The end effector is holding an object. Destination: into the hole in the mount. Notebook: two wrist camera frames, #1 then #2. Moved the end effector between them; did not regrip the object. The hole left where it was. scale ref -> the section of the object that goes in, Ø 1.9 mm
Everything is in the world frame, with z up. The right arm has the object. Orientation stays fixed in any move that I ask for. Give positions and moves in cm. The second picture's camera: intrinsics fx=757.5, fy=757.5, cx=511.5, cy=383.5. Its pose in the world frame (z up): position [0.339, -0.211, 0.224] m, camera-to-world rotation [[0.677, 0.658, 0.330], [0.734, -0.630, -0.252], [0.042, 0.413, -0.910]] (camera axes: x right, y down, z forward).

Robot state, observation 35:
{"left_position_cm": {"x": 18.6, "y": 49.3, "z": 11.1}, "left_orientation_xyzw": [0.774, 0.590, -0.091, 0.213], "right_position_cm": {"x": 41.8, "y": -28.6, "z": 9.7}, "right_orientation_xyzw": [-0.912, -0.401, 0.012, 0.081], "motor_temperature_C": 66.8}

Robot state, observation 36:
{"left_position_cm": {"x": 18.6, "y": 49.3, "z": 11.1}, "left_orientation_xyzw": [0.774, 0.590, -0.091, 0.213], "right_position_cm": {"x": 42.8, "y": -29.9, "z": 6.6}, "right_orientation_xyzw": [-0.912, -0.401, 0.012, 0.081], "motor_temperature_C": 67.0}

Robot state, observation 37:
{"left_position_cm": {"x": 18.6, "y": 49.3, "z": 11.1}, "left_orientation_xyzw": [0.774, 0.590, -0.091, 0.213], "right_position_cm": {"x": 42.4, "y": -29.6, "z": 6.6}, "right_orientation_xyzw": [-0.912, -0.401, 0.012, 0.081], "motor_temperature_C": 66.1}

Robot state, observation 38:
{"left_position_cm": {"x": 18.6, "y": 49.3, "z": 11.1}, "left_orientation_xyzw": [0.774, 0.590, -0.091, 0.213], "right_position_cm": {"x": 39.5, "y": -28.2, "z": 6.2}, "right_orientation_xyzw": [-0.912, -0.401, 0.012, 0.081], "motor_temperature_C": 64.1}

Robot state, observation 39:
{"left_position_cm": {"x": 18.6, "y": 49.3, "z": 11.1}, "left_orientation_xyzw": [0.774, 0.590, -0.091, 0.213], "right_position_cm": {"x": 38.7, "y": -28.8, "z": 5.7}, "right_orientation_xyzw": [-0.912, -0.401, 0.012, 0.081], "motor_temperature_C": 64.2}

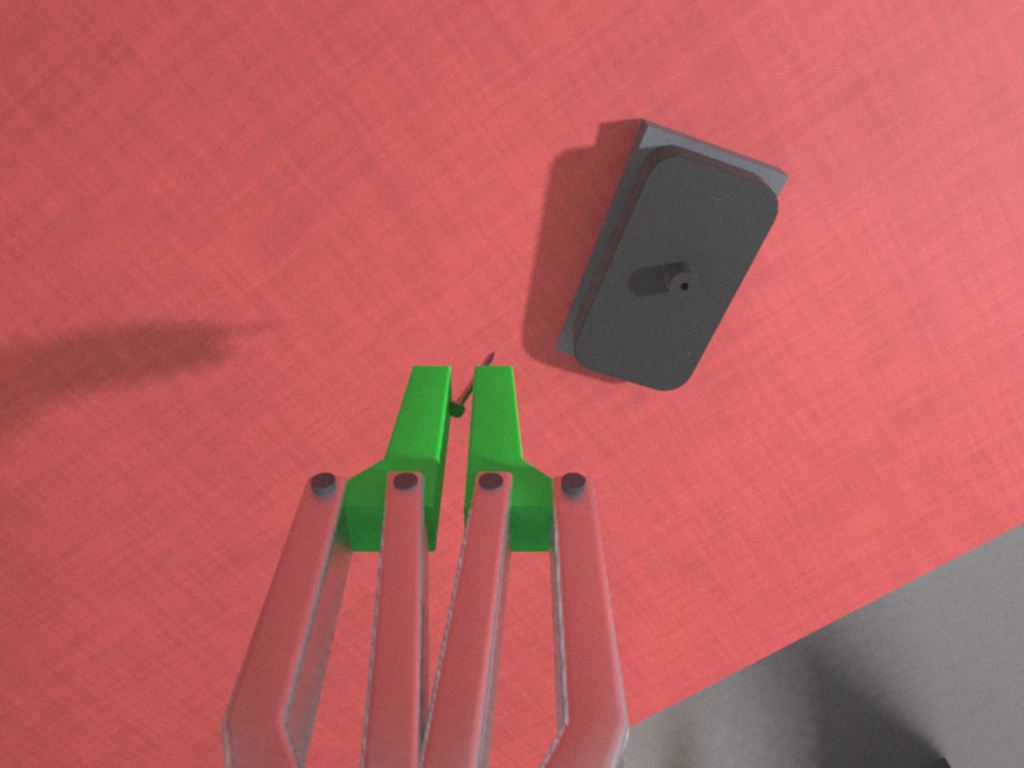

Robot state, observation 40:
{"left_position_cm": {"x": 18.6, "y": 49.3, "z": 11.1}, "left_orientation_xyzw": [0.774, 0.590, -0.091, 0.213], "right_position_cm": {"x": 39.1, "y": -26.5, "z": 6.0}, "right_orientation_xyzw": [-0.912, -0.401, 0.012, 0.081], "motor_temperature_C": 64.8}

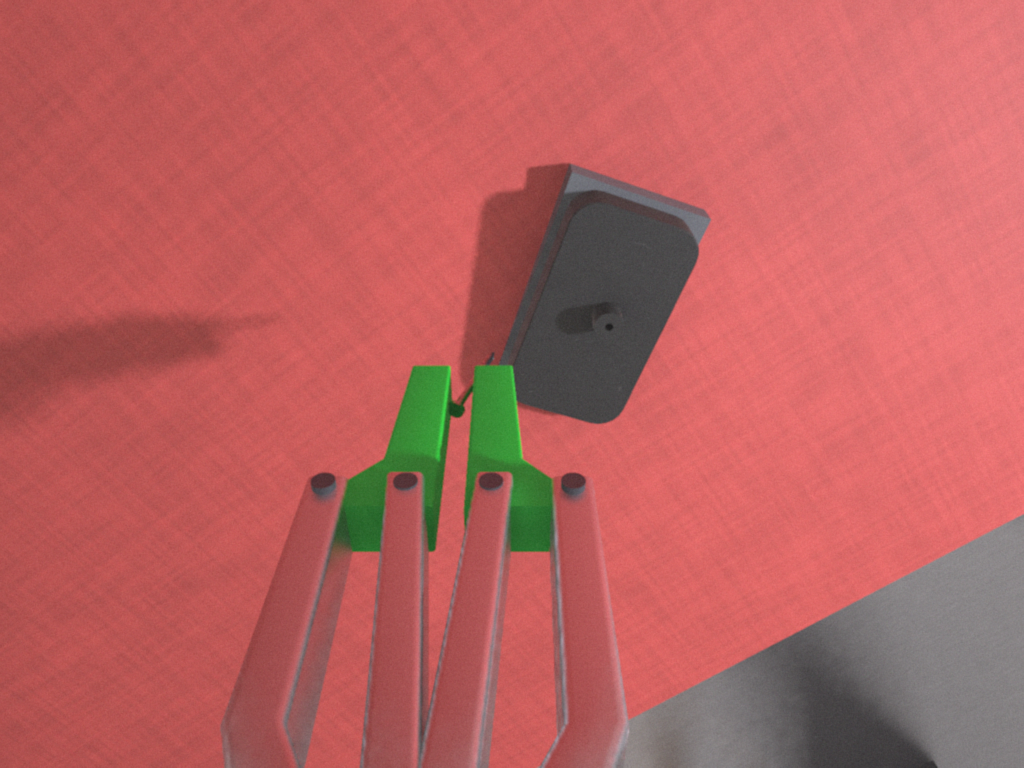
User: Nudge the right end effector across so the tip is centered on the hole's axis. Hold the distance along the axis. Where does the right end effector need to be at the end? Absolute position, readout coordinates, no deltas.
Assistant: {"x": 41.6, "y": -24.5, "z": 6.1}
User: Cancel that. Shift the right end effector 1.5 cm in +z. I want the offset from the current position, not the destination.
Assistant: {"x": 0.0, "y": 0.0, "z": 1.5}
